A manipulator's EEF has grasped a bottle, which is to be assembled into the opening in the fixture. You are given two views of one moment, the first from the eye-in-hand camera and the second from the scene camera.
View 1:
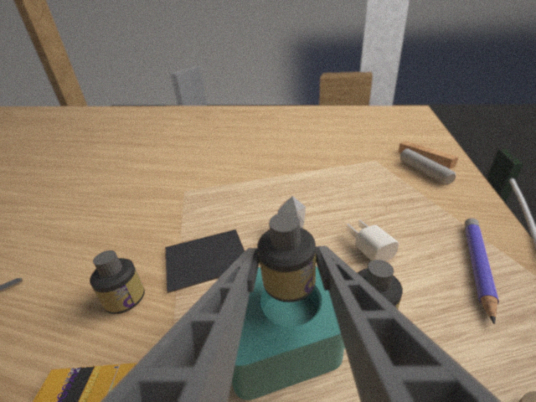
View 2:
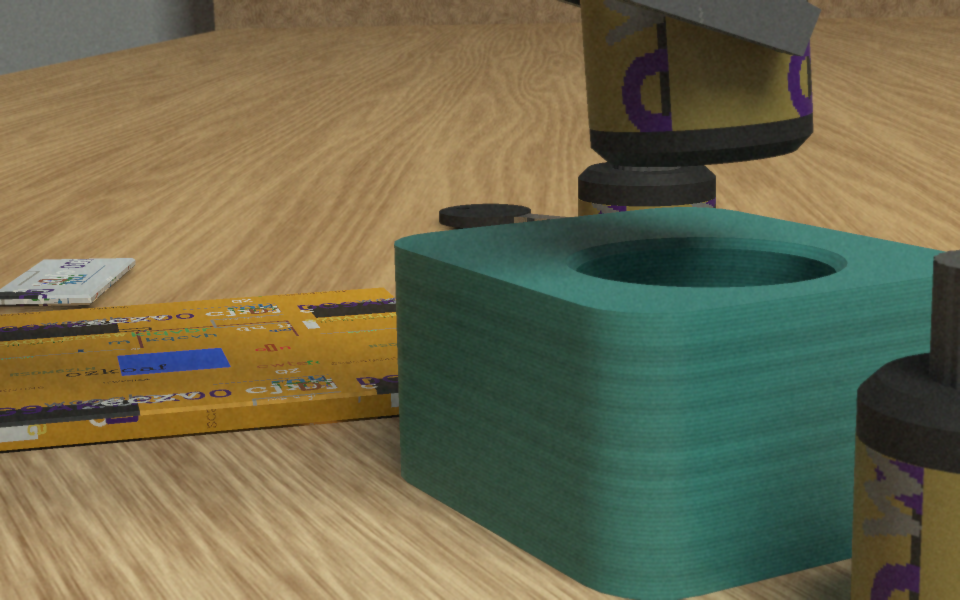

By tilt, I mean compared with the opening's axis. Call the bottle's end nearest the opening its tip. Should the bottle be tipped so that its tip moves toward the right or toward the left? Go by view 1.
Its tip should move toward the left.
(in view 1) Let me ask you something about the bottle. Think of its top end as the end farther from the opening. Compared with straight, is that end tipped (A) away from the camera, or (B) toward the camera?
B
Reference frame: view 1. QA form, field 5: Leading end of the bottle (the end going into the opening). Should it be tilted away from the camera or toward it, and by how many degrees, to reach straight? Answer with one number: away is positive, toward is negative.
-3°
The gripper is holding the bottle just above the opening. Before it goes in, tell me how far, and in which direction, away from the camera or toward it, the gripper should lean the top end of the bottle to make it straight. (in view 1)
3 degrees, away from the camera
